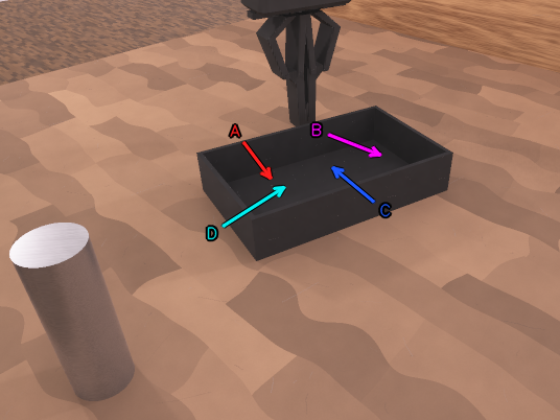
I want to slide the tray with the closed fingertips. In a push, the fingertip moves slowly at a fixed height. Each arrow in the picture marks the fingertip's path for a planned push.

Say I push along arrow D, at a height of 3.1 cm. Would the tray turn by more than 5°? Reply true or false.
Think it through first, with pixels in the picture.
The push goes from [223, 225] to [283, 187].
In the picture, it goes mostly right.
The center of mass is at [325, 178]. Projected to the push's height, it's at [324, 161].
The push's line passes through the center of mass.
Pushing right, through the center of mass, slides it with almost no turn.
Answer: false
